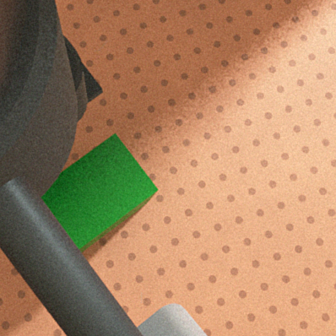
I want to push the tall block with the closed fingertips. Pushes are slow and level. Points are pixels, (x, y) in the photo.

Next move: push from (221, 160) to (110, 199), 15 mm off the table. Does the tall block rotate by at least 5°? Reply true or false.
false
